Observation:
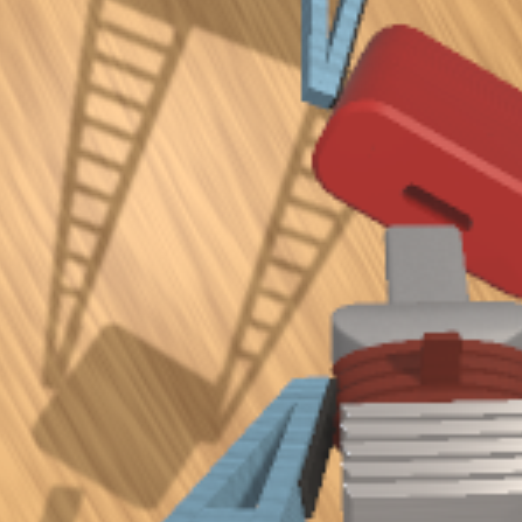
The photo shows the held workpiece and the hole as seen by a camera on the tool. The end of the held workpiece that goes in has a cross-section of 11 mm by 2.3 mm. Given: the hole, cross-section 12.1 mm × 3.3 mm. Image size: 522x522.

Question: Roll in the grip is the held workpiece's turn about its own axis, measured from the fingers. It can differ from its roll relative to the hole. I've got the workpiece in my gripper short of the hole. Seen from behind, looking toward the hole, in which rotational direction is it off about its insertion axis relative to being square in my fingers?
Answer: Clockwise

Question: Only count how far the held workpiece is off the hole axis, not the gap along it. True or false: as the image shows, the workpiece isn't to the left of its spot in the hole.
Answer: False

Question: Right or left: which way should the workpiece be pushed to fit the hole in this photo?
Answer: It should be pushed to the right.

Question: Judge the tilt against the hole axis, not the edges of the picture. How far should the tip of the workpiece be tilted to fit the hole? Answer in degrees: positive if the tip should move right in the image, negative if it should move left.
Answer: +10.8°

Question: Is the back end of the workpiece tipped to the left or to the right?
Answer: right

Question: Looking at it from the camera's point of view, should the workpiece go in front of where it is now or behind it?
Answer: behind

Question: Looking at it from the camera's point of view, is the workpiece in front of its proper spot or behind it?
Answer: front

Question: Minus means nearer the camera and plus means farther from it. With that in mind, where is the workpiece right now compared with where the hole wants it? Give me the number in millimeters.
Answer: -1.2 mm

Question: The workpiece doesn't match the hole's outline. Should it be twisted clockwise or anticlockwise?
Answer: clockwise

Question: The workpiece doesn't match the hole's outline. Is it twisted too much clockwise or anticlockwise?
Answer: anticlockwise

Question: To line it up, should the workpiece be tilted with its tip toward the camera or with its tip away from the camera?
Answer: Tilt it 11.4° with its tip away from the camera.

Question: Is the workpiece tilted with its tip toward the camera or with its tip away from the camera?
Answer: It's tilted 11.4° with its tip toward the camera.
